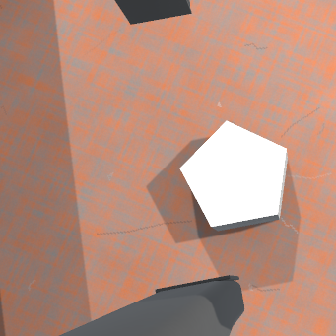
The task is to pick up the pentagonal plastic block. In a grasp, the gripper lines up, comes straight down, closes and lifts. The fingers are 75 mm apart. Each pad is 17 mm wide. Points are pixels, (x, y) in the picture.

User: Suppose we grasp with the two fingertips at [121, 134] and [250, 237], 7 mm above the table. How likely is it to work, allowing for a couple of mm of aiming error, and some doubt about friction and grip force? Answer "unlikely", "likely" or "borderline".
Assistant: borderline
